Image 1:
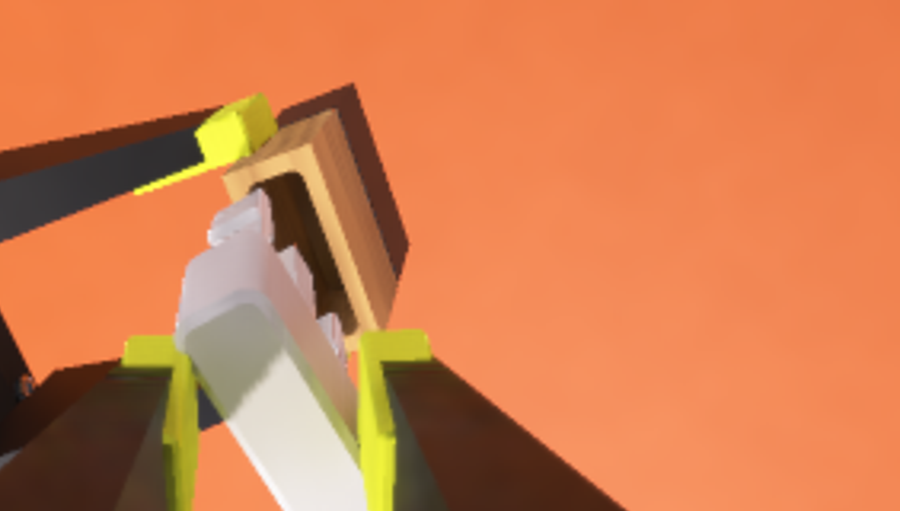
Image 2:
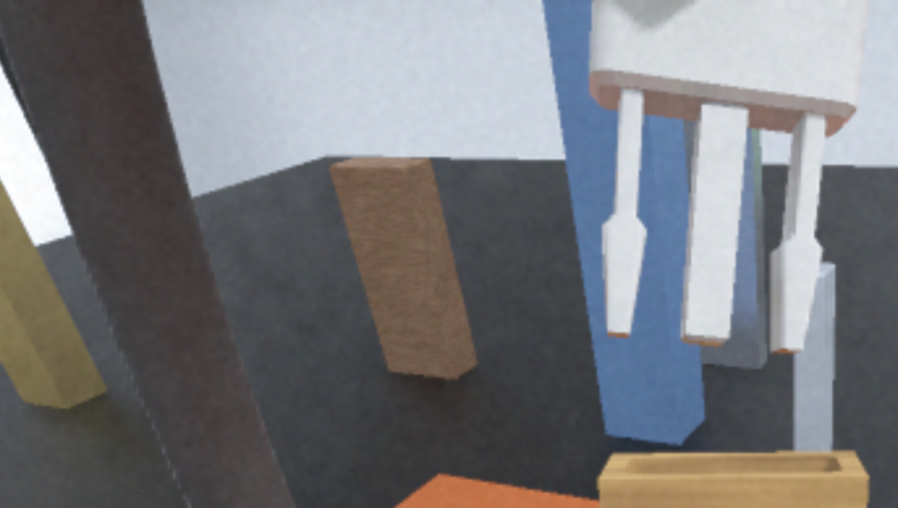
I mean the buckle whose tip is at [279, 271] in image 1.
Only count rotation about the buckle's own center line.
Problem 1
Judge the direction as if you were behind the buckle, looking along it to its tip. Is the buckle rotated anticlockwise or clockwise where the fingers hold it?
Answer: Anticlockwise
